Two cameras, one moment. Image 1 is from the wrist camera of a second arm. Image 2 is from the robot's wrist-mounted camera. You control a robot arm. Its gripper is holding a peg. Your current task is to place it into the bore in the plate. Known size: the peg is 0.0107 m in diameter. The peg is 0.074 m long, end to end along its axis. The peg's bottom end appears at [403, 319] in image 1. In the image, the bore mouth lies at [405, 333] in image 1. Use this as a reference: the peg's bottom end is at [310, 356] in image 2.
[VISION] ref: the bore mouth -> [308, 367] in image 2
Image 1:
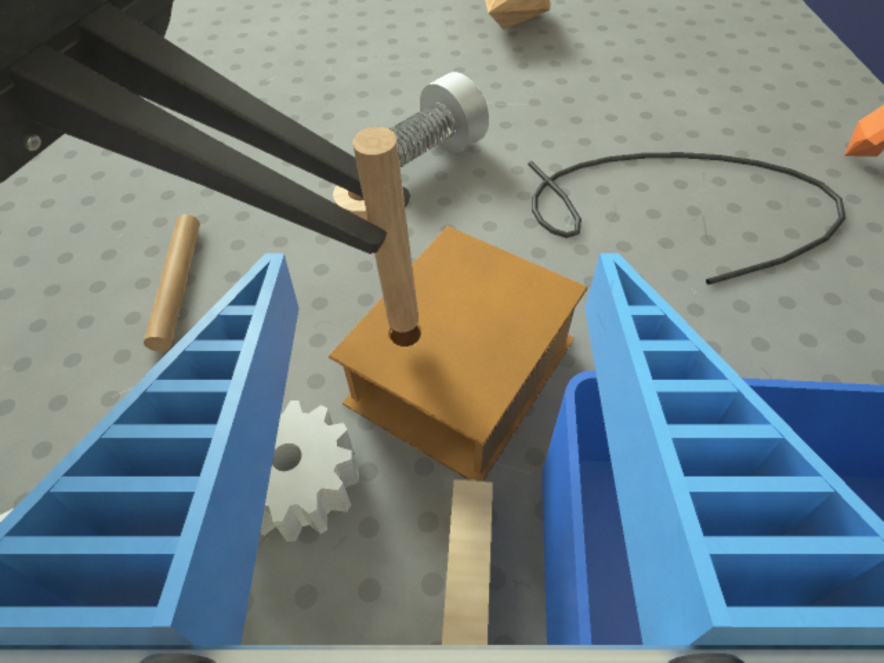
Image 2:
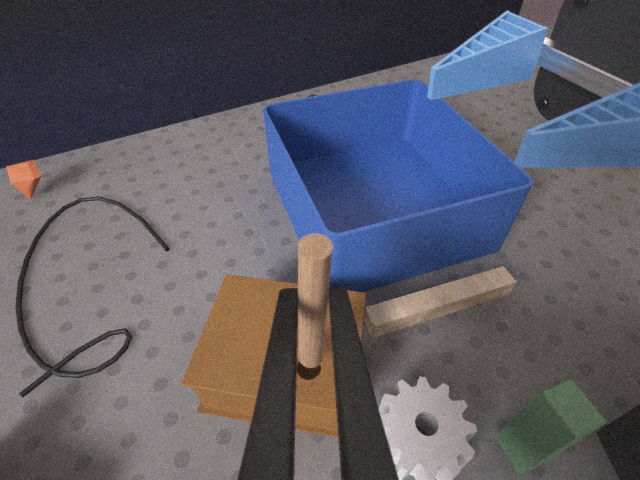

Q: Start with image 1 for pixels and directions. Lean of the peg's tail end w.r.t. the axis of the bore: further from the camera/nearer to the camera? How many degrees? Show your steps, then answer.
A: If it were straight, the peg would be seen about 38° from end-on
It's seen about 37° from end-on
Its tail end leans 38 - 37 = 1° nearer to the camera, so its tip points further from the camera
=> 1 degree nearer

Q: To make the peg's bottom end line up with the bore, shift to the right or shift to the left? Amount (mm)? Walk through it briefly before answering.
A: Tip at [403, 319], bore at [405, 333]
Gap along the axis ≈ 9.6 mm
Pushed straight in, it lands at [405, 335]
Its miss has a component of 0.5 px to the left
Scale that way ≈ 2.79 px/mm
Offset = 0.5 / 2.79 = 0.2 mm
=> 0.2 mm right

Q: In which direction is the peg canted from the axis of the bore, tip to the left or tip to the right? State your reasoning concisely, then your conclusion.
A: Tip at [403, 319]
50 mm back along its center line: [386, 212]
If it were straight, that would be at [390, 208]
The difference has a component of 5.0 px to the left
At about 3.62 px/mm, that's 5.0 / 3.62 = 1.4 mm
Its tail end leans asin(1.4 / 50) = 2° that way, so its tip points to the right
=> right

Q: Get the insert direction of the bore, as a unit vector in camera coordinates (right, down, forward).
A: [0.02, 0.60, 0.80]

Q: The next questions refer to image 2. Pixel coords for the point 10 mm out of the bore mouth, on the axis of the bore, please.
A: [308, 356]

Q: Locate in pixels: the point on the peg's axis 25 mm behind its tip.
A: [312, 327]

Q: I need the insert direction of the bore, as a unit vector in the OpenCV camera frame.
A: [0.00, 0.68, 0.73]

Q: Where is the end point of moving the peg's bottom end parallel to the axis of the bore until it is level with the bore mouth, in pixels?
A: [311, 366]
